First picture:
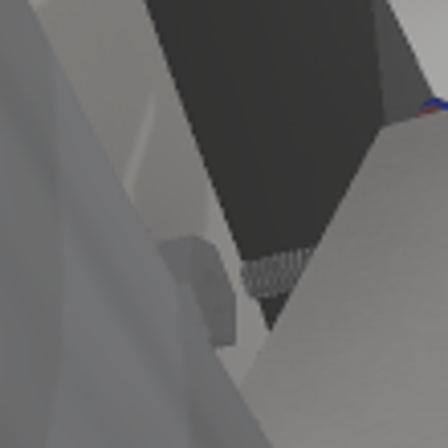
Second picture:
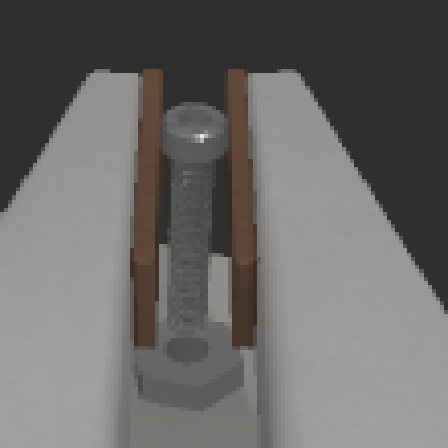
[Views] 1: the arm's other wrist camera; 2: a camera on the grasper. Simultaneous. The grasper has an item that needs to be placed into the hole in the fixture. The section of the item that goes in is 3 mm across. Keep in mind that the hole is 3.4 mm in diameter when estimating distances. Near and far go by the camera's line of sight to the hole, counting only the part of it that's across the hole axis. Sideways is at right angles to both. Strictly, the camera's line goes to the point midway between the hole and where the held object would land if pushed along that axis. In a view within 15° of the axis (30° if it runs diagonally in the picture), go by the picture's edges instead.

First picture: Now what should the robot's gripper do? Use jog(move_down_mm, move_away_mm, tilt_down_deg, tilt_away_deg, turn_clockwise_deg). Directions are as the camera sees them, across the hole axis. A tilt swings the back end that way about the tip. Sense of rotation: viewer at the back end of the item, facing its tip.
jog(0.0, 0.0, -2, -1, 0)
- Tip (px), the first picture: (248, 281)
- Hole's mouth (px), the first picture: (213, 290)
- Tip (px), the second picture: (186, 323)
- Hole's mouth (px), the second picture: (186, 349)
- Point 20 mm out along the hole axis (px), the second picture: (186, 139)
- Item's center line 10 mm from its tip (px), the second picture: (190, 221)
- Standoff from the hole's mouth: 2.7 mm
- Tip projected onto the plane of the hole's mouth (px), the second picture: (186, 349)
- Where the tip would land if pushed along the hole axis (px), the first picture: (213, 289)
